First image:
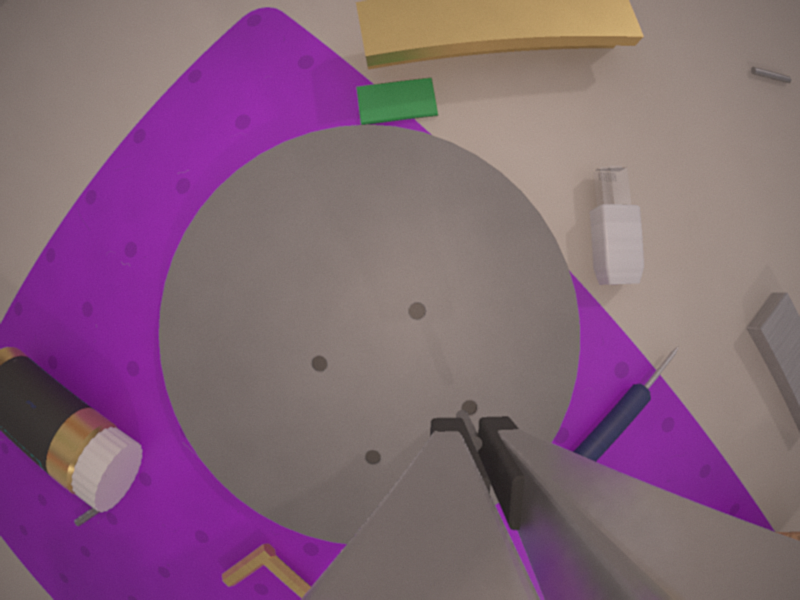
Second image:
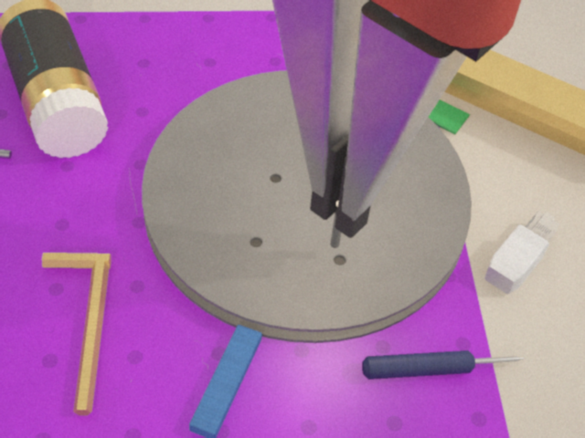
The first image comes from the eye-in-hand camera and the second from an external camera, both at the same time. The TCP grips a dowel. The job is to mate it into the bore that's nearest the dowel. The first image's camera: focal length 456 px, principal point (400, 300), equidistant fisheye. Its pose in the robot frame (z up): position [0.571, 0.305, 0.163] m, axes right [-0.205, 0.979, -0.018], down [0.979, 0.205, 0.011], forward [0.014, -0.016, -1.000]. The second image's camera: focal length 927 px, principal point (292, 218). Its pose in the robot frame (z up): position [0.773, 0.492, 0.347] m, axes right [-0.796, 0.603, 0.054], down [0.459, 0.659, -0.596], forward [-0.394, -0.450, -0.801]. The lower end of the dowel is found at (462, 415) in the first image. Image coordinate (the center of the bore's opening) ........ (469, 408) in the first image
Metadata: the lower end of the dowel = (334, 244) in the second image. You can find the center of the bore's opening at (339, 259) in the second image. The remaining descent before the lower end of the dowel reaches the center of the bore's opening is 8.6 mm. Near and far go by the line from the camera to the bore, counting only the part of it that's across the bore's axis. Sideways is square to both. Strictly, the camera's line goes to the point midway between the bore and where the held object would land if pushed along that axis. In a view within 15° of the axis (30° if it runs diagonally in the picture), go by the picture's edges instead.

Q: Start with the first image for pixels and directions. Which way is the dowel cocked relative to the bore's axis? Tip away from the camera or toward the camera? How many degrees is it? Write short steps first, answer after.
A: Tip at (462, 415)
20 mm back along its center line: (470, 434)
If it were straight, that would be at (470, 434)
The difference has a component of 0.0 px away from the camera
At about 3.32 px/mm, that's 0.0 / 3.32 = 0.0 mm
Its rear end leans asin(0.0 / 20) = 0° that way
Answer: 0°
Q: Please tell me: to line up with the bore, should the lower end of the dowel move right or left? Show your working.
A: Tip at (462, 415), bore at (469, 408)
Gap along the axis ≈ 8.6 mm
Pushed straight in, it lands at (459, 409)
Its miss has a component of 9.8 px left
Scale that way ≈ 2.93 px/mm
Offset = 9.8 / 2.93 = 3.3 mm
Answer: right
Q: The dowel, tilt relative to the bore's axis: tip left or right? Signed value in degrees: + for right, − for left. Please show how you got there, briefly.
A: Tip at (462, 415)
20 mm back along its center line: (470, 434)
If it were straight, that would be at (470, 434)
The difference has a component of 0.0 px left
At about 3.57 px/mm, that's 0.0 / 3.57 = 0.0 mm
Its rear end leans asin(0.0 / 20) = 0° that way
Answer: 0
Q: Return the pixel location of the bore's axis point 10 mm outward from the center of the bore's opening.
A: (473, 415)
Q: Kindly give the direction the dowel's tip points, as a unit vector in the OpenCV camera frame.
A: [0.02, -0.01, 1.00]
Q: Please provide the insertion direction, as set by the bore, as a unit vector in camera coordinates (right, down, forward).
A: [0.02, -0.01, 1.00]
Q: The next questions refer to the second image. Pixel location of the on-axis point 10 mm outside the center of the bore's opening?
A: (341, 246)
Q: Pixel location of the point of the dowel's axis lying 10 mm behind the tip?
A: (336, 230)
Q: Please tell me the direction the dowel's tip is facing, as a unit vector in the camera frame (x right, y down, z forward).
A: [-0.05, 0.60, 0.80]
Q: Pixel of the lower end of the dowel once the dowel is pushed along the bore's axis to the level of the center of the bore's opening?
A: (333, 255)
